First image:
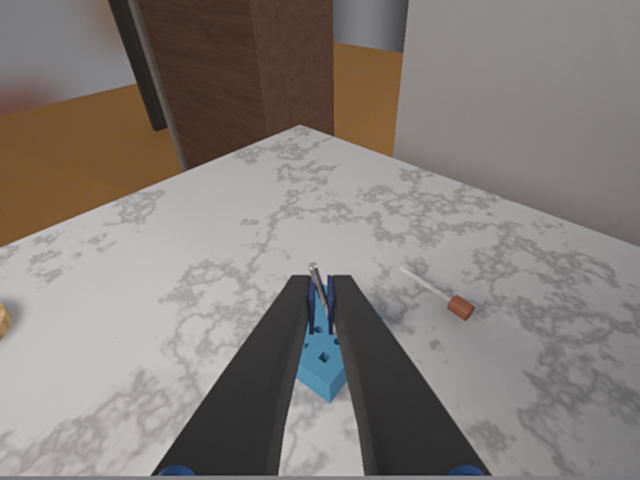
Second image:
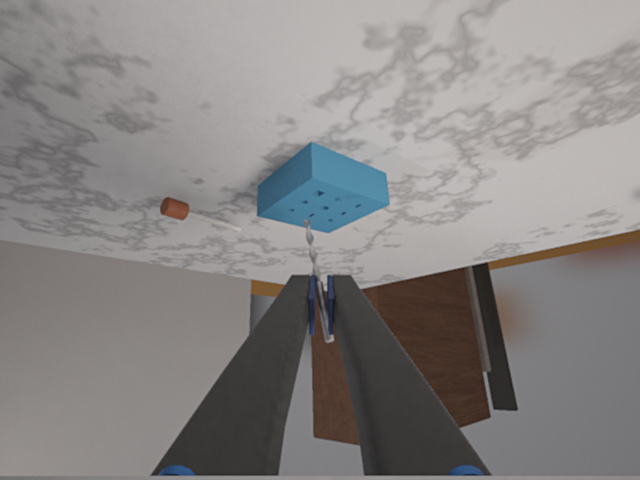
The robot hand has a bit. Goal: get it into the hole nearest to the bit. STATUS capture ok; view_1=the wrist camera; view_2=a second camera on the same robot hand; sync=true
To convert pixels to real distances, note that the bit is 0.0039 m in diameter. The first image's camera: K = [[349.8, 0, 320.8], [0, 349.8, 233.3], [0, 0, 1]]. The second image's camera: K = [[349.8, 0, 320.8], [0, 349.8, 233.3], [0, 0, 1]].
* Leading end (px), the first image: x=335, y=334
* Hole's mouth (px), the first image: x=337, y=341
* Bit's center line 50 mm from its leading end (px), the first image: x=317, y=280
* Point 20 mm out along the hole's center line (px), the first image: x=337, y=319
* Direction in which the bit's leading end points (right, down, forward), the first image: [0.18, 0.67, 0.72]
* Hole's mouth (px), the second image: x=303, y=202
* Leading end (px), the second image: x=306, y=220
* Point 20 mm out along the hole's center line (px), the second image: x=304, y=237
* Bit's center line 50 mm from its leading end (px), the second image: x=324, y=315
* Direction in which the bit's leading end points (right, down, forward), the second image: [-0.18, -0.87, 0.46]
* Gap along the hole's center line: 12 mm
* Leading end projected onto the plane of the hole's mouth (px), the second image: x=306, y=199
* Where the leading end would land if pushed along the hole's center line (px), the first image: x=335, y=346

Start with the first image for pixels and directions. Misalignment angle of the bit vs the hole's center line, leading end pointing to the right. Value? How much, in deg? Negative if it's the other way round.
8

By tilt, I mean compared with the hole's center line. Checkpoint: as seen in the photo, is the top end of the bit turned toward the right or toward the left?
left

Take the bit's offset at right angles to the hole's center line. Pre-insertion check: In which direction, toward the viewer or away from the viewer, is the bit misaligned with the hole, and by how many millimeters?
Toward the viewer, 3 mm

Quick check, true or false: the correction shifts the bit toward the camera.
False

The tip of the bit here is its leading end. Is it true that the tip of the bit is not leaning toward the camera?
Yes

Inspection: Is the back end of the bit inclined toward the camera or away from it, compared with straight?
The back end is inclined 8° toward the camera.

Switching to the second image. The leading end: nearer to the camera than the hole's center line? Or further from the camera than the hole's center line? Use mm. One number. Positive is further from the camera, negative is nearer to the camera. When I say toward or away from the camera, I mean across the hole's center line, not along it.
-4
